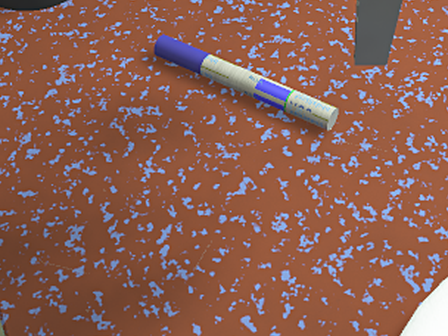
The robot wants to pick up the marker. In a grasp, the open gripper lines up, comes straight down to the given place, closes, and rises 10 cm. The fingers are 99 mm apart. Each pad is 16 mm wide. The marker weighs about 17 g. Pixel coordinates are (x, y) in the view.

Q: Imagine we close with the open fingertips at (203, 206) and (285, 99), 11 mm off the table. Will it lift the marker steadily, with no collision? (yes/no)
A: no
